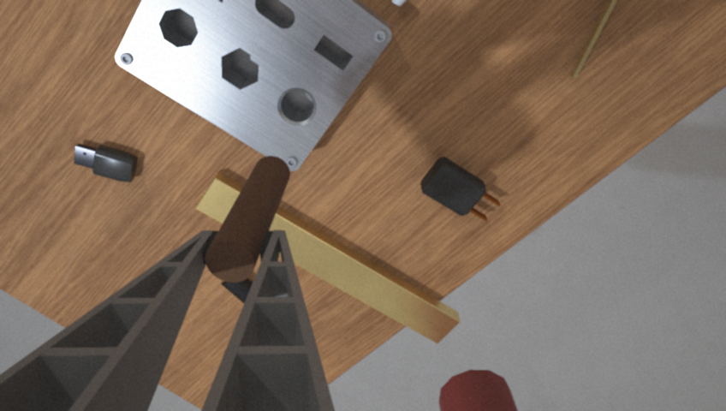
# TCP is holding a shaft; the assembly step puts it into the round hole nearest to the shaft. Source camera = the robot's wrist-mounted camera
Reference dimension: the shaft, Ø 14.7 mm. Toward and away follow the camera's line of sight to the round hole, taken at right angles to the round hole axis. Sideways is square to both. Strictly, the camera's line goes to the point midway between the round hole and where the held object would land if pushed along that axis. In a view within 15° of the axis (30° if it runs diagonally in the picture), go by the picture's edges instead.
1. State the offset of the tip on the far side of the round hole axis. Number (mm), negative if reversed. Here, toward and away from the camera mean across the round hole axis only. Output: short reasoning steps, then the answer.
Tip at x=272, y=172, round hole at x=297, y=107
Gap along the axis ≈ 73.4 mm
Pushed straight in, it lands at x=290, y=116
Its miss has a component of 11.0 px to the far side
Scale that way ≈ 1.79 px/mm
Offset = 11.0 / 1.79 = 6.1 mm
=> 6.1
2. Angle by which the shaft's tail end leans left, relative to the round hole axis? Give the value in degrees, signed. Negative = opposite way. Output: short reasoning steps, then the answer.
Tip at x=272, y=172
50 mm back along its center line: x=242, y=234
If it were straight, that would be at x=251, y=235
The difference has a component of 8.7 px left
At about 3.14 px/mm, that's 8.7 / 3.14 = 2.8 mm
Its tail end leans asin(2.8 / 50) = 3° that way, so its tip points right
=> 3
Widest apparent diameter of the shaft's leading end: 36 px
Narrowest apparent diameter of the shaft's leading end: 32 px
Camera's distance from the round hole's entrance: 28.2 cm
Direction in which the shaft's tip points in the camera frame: [0.03, -0.46, 0.89]
